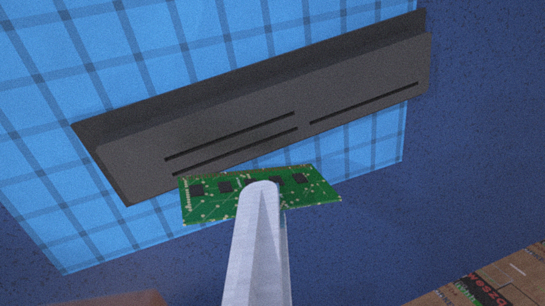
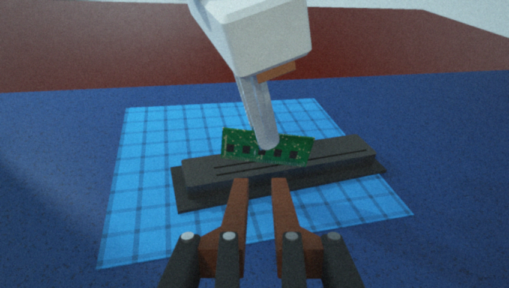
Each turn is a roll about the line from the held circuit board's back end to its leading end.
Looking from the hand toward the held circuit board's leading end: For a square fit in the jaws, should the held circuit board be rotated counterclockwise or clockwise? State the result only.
Counterclockwise
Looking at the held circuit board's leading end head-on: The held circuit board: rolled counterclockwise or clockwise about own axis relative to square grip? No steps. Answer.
Counterclockwise
